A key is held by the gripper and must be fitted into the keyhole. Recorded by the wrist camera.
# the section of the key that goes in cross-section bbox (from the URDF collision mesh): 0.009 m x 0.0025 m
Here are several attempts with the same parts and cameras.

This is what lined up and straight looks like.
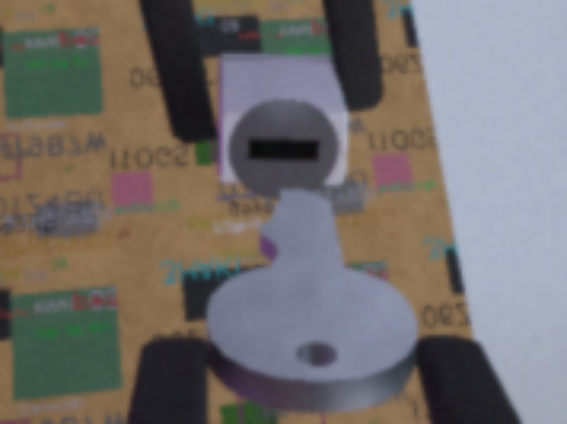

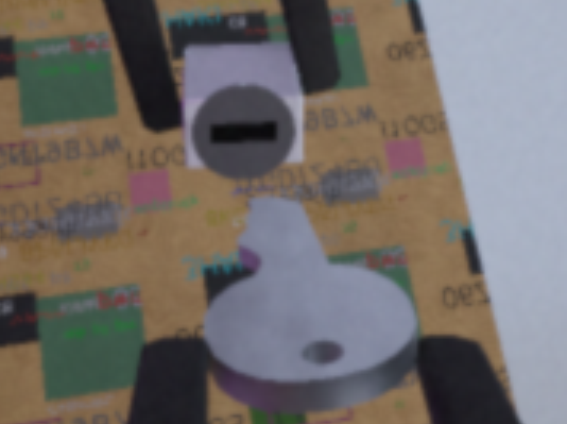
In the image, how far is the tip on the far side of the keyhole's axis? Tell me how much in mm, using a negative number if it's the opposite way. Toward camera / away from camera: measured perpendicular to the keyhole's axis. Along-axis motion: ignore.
-0.9
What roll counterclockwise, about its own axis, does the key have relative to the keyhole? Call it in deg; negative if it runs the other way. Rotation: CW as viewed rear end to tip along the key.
2.8
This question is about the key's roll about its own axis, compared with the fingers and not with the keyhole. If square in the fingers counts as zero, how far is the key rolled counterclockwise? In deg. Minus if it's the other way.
6.4
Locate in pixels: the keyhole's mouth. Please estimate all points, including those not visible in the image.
(243, 132)

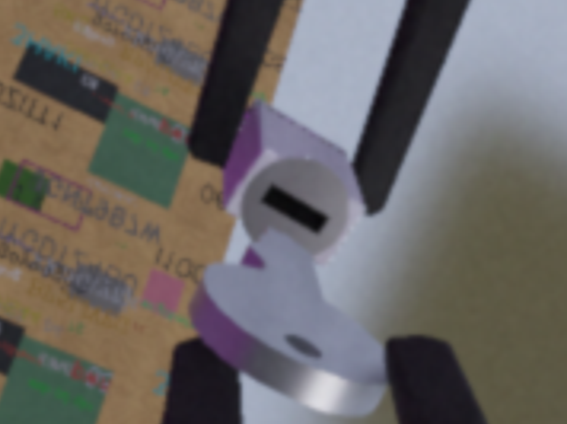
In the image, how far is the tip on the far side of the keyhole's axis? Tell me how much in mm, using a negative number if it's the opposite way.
-2.9
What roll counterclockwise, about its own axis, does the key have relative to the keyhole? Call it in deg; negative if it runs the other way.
5.7
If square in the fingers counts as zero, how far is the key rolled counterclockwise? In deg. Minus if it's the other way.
-25.0
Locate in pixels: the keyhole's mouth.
(295, 209)

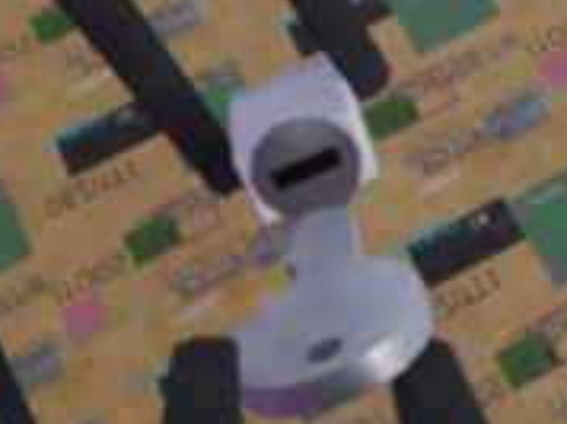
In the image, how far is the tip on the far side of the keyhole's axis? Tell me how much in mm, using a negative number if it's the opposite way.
1.5
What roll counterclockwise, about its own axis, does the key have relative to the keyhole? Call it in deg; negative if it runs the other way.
-0.1
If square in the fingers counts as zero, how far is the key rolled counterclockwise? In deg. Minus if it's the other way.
25.4
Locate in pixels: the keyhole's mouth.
(305, 168)

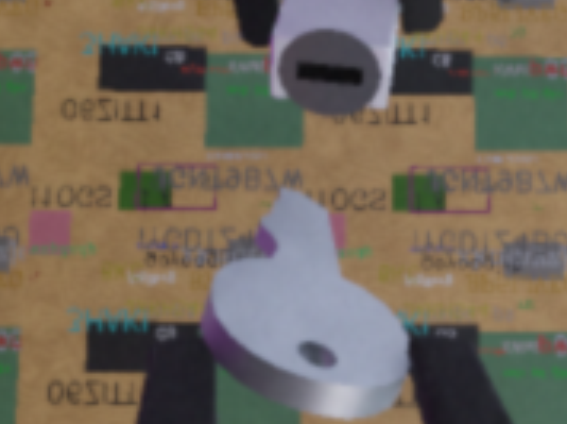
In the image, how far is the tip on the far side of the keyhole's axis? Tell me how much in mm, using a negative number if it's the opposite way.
0.4
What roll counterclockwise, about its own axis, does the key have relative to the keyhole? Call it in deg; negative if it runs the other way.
-15.9
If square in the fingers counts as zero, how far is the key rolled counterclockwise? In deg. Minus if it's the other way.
-15.9
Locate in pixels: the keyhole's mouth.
(329, 73)

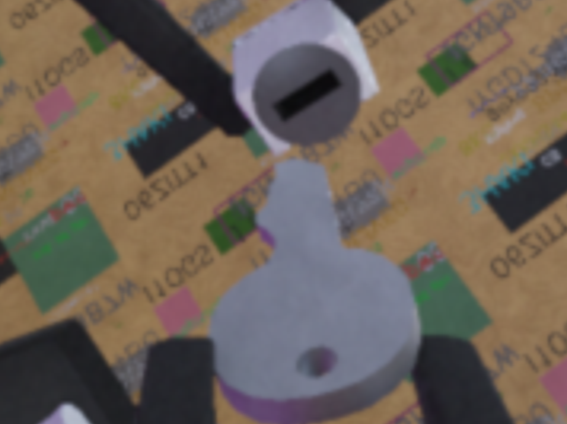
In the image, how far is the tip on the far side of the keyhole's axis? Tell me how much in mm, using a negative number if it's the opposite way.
1.7
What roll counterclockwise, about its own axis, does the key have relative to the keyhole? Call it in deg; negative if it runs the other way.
-19.3
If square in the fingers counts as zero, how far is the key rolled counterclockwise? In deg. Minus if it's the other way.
15.9
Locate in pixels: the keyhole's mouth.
(307, 95)

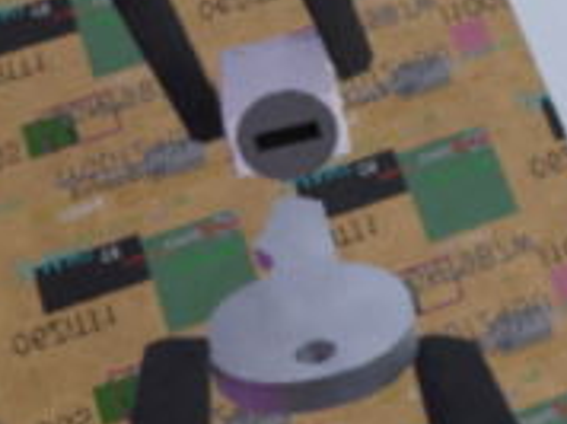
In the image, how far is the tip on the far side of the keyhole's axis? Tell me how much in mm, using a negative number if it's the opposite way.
-4.6
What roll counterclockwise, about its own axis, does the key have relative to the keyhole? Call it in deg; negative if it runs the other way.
-2.4
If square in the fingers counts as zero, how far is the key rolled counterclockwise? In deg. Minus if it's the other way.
12.6
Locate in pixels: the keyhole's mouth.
(287, 136)

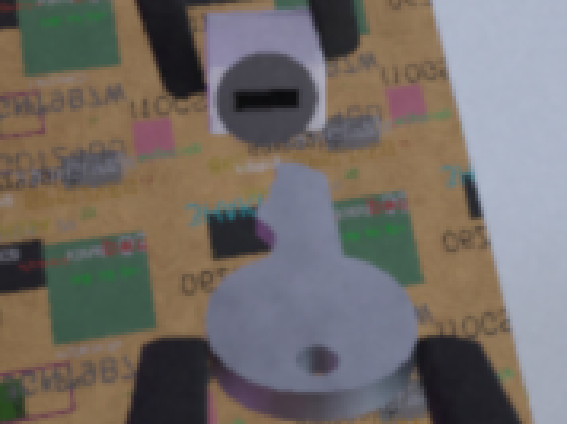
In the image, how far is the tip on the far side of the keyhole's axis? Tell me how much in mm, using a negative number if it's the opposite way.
-3.3
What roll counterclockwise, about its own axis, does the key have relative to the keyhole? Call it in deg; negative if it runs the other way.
-1.9
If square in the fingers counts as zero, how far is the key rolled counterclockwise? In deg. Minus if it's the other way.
2.0
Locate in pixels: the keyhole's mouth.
(266, 99)
